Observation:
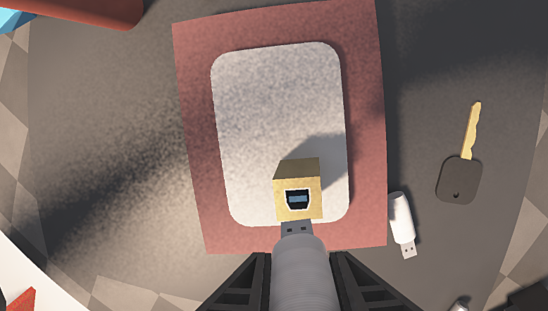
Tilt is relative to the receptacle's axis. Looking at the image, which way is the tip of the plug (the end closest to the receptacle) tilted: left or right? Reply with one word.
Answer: left
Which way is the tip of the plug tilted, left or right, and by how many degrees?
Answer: Left, 6 degrees
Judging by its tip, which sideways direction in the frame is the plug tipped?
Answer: Left
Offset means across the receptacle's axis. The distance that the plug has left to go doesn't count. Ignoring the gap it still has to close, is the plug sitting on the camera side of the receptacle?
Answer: Yes
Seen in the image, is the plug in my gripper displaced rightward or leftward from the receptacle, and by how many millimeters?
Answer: Rightward, 1.1 mm
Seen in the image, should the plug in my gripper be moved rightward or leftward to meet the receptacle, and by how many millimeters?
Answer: Leftward, 1.1 mm
